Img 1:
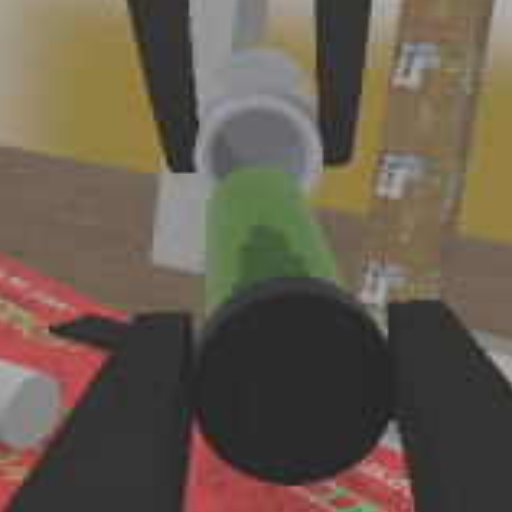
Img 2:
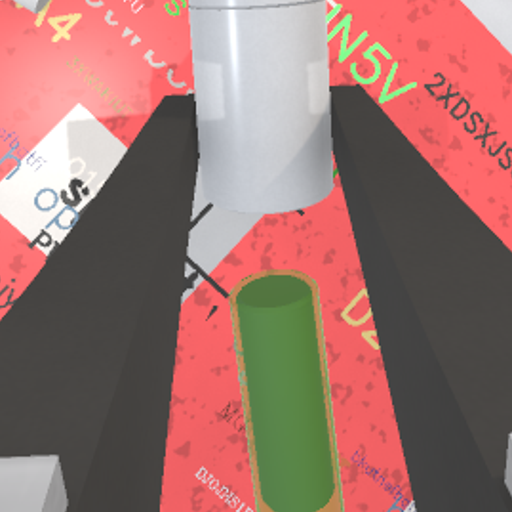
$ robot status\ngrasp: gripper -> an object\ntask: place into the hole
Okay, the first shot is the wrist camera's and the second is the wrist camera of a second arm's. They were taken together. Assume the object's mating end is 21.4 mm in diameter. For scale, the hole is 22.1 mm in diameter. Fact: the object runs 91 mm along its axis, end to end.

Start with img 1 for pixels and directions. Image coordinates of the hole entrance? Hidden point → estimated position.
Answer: (258, 159)
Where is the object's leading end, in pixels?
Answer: (258, 215)
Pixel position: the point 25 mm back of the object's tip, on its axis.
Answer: (264, 248)
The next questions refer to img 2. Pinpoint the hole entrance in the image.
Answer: (267, 187)
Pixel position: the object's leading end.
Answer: (272, 287)
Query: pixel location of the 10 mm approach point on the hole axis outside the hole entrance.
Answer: (270, 229)
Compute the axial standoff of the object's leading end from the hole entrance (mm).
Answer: 26.6 mm
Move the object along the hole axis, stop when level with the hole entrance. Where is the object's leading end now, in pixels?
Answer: (266, 179)
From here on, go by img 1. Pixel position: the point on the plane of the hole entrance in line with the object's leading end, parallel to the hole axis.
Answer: (259, 179)
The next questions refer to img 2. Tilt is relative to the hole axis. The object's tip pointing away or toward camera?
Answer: away
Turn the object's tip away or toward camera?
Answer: toward
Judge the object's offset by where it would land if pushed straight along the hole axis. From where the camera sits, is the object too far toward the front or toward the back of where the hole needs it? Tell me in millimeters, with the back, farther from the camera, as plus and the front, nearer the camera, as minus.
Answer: +4.7 mm
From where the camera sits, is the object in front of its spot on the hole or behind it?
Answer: behind
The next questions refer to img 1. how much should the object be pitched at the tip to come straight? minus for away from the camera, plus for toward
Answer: +4°
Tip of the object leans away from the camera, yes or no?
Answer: Yes
